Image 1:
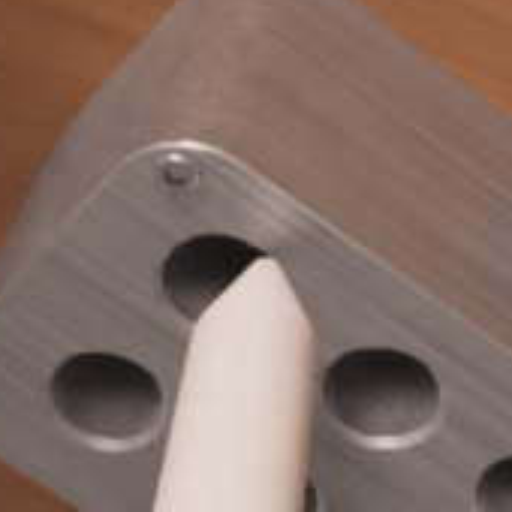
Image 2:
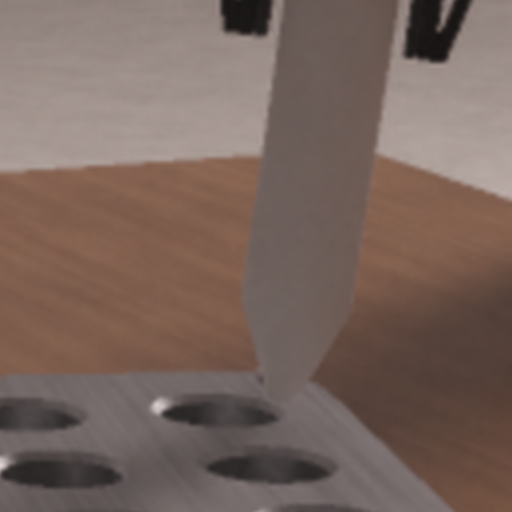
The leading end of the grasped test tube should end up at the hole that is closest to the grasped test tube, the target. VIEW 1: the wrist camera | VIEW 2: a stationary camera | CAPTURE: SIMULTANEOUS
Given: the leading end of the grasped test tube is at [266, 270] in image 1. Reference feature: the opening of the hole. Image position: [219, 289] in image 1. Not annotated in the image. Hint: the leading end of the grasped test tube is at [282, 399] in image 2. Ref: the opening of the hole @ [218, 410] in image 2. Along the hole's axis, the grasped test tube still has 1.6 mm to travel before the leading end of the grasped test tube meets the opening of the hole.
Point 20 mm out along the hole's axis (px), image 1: [179, 424]
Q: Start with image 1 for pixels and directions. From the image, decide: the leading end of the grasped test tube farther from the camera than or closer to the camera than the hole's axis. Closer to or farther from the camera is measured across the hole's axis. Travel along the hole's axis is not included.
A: Closer
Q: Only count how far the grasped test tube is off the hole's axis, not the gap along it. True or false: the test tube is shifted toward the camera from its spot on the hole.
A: True
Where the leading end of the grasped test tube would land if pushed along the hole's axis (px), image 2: [281, 412]
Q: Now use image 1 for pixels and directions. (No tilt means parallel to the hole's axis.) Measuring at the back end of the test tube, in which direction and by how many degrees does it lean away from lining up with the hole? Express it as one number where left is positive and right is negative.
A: -4°
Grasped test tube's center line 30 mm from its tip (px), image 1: [233, 480]
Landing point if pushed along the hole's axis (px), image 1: [268, 260]
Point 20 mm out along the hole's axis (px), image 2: [225, 253]
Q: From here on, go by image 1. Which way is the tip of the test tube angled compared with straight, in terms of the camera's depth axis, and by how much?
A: Away from the camera, 4°
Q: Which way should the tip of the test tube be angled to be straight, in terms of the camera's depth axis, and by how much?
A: Toward the camera, 4°
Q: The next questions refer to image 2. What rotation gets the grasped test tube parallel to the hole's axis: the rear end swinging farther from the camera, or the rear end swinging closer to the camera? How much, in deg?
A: 0°
